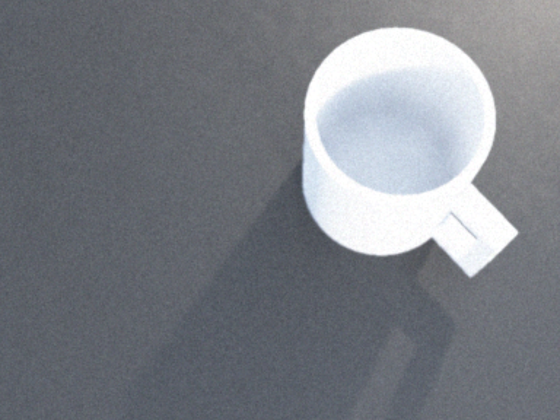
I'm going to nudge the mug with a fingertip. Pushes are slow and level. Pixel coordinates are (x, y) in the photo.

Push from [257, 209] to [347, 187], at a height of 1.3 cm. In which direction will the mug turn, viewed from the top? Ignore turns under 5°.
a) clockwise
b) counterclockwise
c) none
c
